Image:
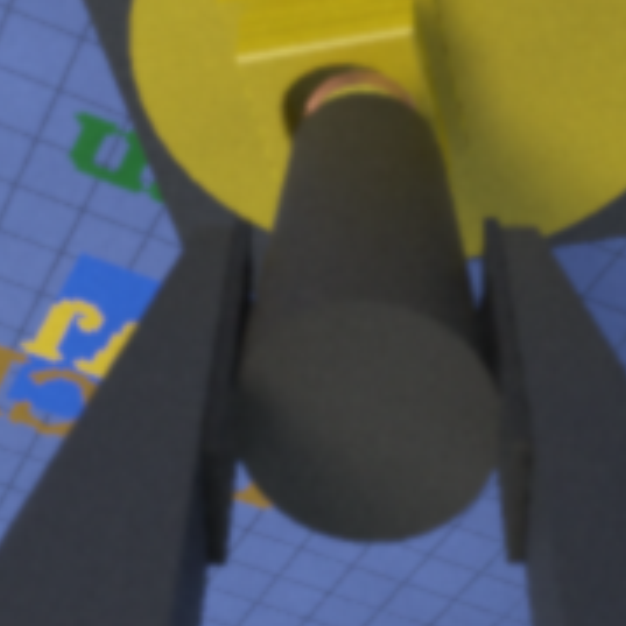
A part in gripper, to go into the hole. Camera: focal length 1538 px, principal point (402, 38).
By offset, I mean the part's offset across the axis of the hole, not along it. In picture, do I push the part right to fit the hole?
No
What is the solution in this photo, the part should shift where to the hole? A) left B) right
A
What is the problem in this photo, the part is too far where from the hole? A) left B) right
B
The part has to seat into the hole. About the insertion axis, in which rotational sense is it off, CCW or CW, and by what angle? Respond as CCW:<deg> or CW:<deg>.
CCW:3
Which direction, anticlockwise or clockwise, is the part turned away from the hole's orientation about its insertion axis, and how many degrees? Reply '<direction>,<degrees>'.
anticlockwise,3
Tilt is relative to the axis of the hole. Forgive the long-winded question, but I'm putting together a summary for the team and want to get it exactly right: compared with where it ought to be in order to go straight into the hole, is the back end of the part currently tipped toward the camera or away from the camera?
Toward
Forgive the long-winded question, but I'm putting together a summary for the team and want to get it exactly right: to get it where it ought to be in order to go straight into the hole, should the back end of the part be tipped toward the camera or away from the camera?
Away
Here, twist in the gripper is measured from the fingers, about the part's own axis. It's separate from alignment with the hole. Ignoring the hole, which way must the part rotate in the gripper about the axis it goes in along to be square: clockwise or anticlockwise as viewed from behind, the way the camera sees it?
clockwise
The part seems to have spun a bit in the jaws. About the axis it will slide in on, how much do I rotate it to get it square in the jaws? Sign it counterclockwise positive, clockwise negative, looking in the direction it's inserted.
-15°
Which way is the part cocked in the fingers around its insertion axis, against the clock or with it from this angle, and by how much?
Against the clock, 15°
